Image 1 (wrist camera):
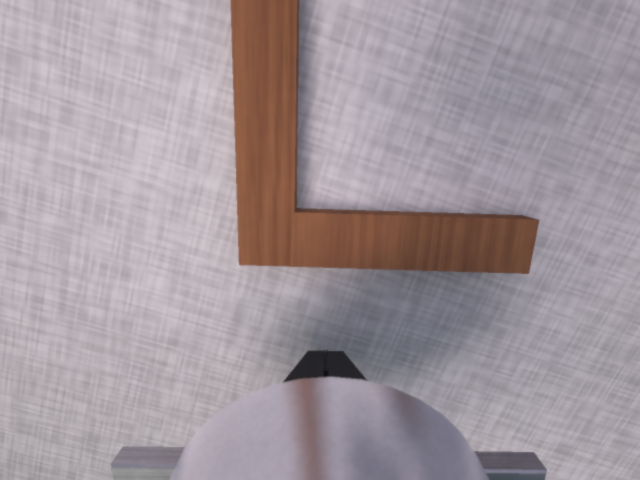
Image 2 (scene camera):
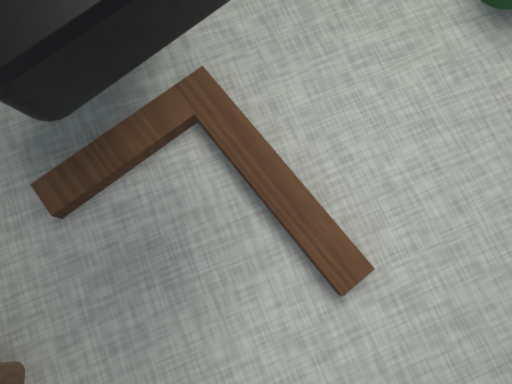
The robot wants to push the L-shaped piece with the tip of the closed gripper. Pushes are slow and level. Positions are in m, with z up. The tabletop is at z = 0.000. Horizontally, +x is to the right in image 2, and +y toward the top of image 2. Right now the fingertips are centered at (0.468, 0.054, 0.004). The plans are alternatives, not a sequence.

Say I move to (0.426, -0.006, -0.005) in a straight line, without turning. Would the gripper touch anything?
Yes

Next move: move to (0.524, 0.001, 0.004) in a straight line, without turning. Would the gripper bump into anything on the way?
Yes.

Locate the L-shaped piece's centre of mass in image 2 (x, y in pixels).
(209, 166)

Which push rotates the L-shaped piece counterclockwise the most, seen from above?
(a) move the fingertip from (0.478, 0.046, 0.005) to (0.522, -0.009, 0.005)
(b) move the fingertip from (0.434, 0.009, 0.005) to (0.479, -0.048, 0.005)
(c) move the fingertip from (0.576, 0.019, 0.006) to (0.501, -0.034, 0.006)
(b)

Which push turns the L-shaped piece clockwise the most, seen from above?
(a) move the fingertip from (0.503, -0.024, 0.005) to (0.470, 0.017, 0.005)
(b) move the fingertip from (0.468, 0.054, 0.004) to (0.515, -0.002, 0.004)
(a)

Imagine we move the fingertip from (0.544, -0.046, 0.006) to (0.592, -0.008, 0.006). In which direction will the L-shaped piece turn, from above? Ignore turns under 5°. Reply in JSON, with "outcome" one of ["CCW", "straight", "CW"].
{"outcome": "CCW"}

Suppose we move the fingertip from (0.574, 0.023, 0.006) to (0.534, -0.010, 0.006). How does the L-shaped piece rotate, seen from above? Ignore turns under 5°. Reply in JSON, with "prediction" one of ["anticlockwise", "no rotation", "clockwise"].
{"prediction": "no rotation"}

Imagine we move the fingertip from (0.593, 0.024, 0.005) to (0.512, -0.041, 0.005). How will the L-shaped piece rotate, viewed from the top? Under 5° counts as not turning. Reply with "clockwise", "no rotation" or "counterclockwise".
clockwise

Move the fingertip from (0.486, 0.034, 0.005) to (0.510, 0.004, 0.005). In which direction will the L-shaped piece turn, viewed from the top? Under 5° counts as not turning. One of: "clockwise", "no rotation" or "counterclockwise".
no rotation

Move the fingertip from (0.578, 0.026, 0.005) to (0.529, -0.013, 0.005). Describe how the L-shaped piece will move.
It slides along with almost no turn.

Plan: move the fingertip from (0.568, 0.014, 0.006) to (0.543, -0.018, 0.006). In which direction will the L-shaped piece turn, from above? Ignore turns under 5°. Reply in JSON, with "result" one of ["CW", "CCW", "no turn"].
{"result": "CW"}
